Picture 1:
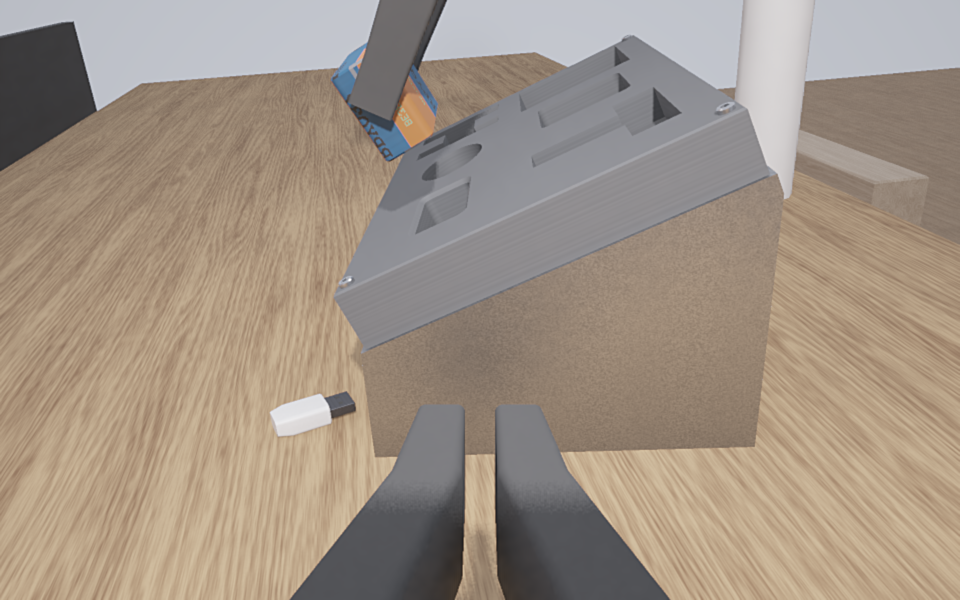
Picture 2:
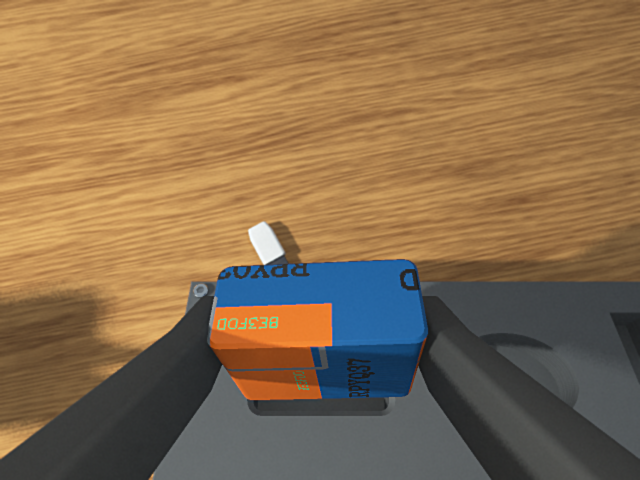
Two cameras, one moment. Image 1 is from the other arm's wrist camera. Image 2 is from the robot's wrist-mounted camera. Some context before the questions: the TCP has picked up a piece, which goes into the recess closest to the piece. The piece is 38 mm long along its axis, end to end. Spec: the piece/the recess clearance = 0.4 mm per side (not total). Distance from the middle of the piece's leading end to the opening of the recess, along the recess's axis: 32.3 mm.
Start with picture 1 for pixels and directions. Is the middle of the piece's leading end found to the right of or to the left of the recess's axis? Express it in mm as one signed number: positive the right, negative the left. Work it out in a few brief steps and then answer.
Leading end at (414, 132), recess at (441, 204)
Gap along the axis ≈ 32.3 mm
Pushed straight in, it lands at (449, 199)
Its miss has a component of 9.5 px to the right
Scale that way ≈ 2.31 px/mm
Offset = 9.5 / 2.31 = 4.1 mm
So: +4.1
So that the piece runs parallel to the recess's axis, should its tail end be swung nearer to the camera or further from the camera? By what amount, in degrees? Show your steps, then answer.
If it were straight, the piece would be seen about 82° from end-on
It's seen about 79° from end-on
Its tail end leans 82 - 79 = 3° nearer to the camera, so its leading end points further from the camera
So: Further, 3°
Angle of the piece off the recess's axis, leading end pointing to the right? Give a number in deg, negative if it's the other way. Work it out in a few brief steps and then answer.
Leading end at (414, 132)
30 mm back along its center line: (373, 69)
If it were straight, that would be at (379, 65)
The difference has a component of 7.4 px to the left
At about 2.48 px/mm, that's 7.4 / 2.48 = 3.0 mm
Its tail end leans asin(3.0 / 30) = 6° that way, so its leading end points to the right
So: +6
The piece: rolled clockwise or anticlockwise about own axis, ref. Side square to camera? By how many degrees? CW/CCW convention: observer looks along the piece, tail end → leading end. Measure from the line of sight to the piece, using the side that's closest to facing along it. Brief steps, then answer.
Across its leading end, its midline runs from (393, 144) to (435, 119)
Square to the camera, that would run from (393, 146) to (434, 118)
So it's rolled about 12° clockwise
So: Clockwise, 12°
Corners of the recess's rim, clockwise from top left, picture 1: (423, 198), (467, 177), (462, 211), (411, 235)
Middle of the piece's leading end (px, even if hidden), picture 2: (326, 362)
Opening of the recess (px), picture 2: (321, 377)
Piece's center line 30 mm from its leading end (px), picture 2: (318, 315)
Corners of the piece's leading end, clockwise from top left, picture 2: (252, 333), (400, 328), (409, 394), (245, 398)
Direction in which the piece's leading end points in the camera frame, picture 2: [0.08, 0.62, 0.78]
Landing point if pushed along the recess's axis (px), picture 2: (325, 388)
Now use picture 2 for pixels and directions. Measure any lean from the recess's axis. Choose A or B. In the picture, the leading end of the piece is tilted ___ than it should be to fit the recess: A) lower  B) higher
A
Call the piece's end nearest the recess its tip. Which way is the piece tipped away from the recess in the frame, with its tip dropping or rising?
dropping
